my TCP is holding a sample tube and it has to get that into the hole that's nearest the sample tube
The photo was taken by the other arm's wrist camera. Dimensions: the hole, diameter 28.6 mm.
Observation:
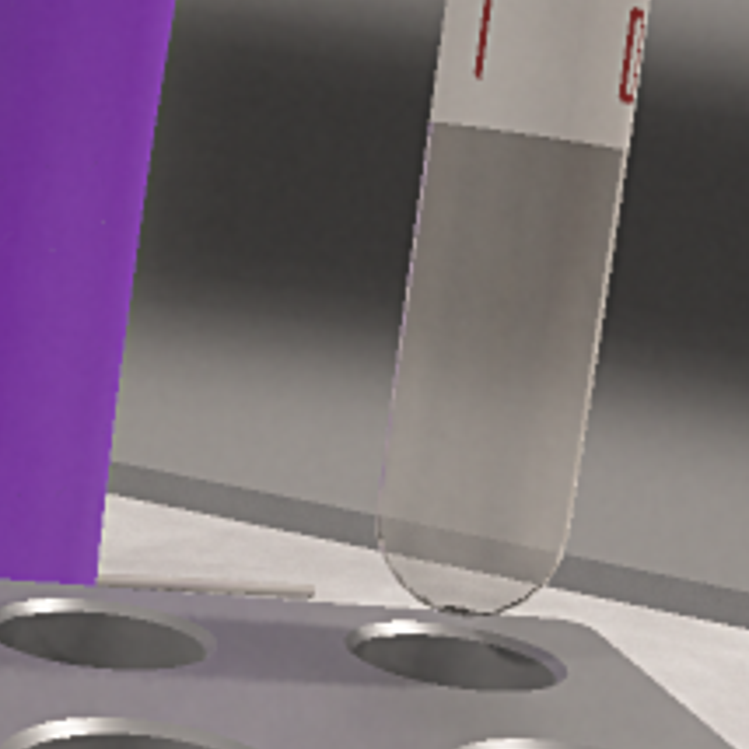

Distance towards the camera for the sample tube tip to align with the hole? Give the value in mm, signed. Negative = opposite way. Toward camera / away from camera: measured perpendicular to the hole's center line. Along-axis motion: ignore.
-3.0
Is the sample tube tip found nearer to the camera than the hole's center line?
Yes
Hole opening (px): (456, 655)
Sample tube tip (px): (458, 611)
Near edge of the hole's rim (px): (451, 684)
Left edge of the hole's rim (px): (354, 639)
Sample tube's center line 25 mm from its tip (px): (485, 431)
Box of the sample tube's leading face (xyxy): [439, 606, 477, 617]
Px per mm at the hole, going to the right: 7.2
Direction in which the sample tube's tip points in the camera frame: [-0.13, 0.96, 0.23]
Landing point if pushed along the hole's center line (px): (451, 660)
